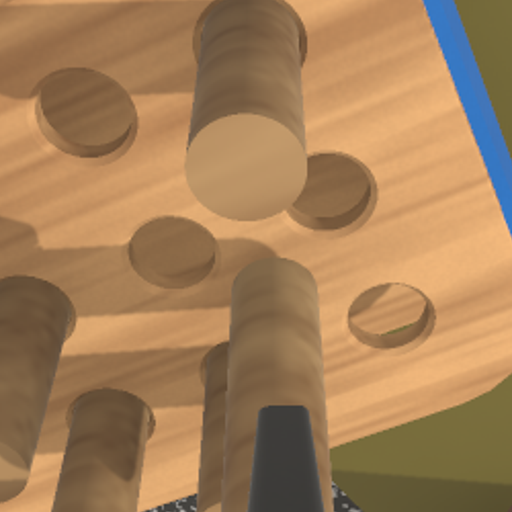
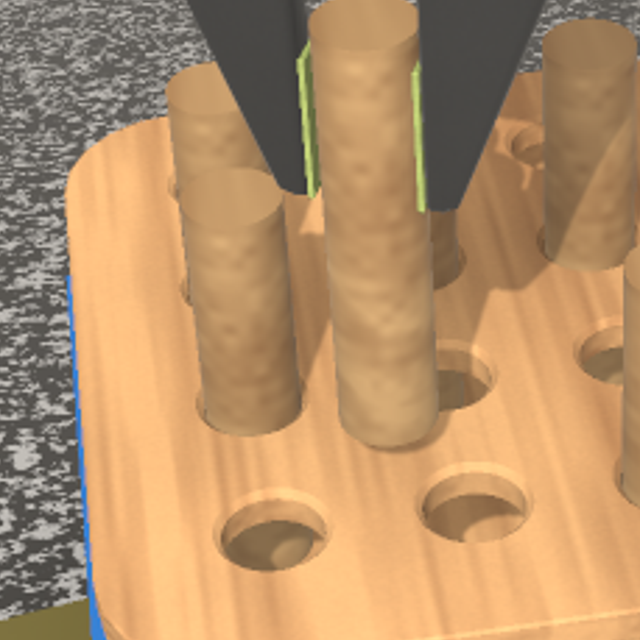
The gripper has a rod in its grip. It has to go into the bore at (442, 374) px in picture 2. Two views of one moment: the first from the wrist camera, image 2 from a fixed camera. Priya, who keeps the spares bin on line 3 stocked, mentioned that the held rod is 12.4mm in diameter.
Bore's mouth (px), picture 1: [171, 257]
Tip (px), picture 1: [274, 292]
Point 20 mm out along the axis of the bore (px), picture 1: [159, 344]
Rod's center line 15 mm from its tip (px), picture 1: [275, 360]
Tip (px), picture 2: [388, 413]
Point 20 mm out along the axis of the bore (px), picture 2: [436, 251]
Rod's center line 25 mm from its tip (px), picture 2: [378, 252]
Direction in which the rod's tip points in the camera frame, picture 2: [0.04, 0.81, 0.59]
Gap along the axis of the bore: 5.5 mm
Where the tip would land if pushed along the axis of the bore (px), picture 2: [390, 446]
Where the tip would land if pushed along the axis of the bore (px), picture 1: [274, 270]

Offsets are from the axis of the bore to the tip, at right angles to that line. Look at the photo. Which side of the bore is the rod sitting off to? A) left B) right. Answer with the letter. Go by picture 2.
A

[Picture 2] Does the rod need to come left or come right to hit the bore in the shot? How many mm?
Right, 7.0 mm

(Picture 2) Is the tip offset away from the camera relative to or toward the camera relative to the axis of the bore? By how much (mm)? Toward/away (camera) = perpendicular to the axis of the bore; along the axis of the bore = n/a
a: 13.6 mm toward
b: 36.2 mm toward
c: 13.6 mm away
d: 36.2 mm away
a

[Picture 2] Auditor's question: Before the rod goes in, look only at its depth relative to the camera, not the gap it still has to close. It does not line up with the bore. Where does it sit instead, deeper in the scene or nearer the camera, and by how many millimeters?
Nearer the camera, 13.6 mm
